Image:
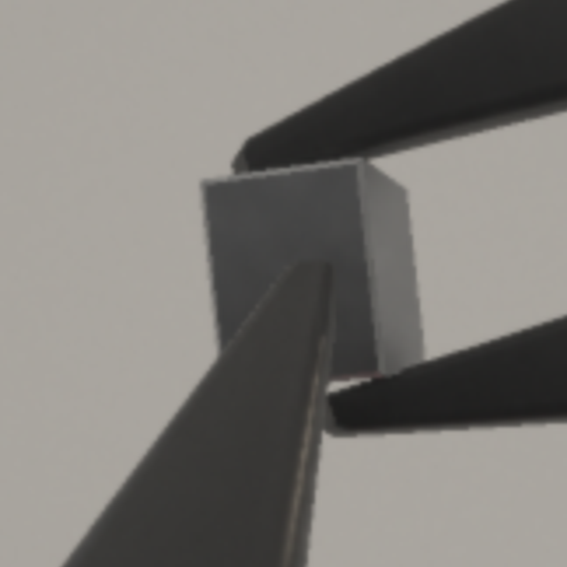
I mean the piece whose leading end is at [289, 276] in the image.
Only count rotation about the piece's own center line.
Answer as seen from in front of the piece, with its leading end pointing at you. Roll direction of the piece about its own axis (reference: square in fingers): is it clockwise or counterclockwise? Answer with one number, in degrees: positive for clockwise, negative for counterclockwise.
14
